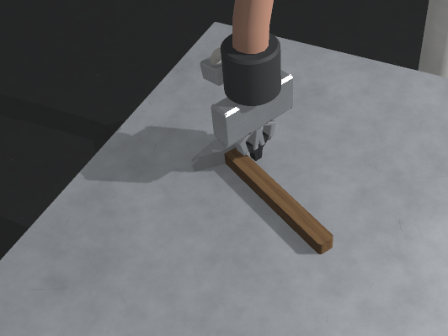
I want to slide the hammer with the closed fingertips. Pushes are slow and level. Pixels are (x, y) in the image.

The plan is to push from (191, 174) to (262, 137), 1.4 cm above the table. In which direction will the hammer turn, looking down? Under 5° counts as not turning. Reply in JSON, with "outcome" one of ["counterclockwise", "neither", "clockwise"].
{"outcome": "counterclockwise"}
